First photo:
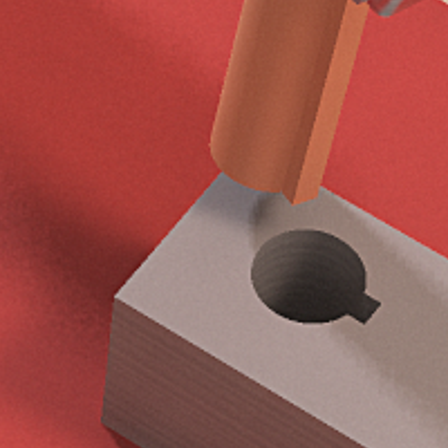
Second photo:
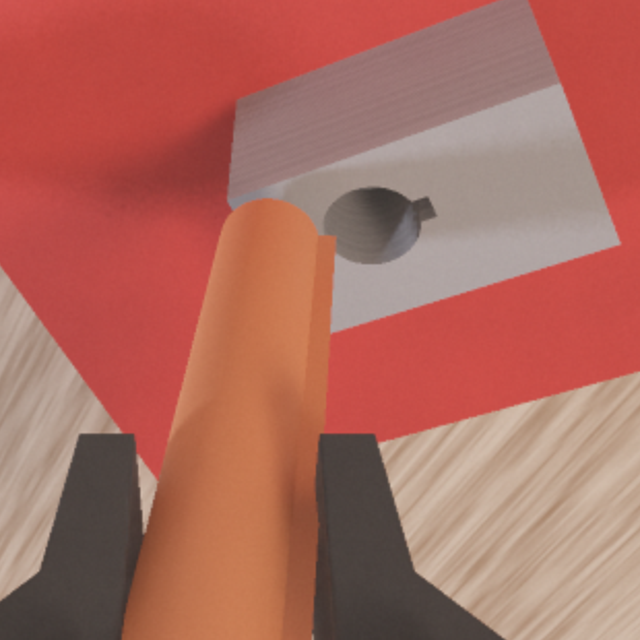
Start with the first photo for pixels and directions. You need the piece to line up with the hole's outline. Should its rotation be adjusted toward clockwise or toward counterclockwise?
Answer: It should be adjusted toward counterclockwise.
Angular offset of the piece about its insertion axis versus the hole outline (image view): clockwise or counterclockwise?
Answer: clockwise
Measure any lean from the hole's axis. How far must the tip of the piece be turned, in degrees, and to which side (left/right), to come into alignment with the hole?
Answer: 4 degrees, right
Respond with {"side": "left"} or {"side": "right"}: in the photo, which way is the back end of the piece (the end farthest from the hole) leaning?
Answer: {"side": "right"}
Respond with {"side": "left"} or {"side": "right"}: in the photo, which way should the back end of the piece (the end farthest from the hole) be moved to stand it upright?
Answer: {"side": "left"}
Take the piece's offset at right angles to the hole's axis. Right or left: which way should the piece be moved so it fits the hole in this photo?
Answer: right
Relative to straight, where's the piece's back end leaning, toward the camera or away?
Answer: It's leaning away from the camera.
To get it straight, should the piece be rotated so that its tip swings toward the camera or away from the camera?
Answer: Away from the camera
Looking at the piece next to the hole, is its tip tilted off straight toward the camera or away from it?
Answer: Its tip is tilted off toward the camera.
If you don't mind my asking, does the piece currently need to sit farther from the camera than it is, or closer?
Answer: closer
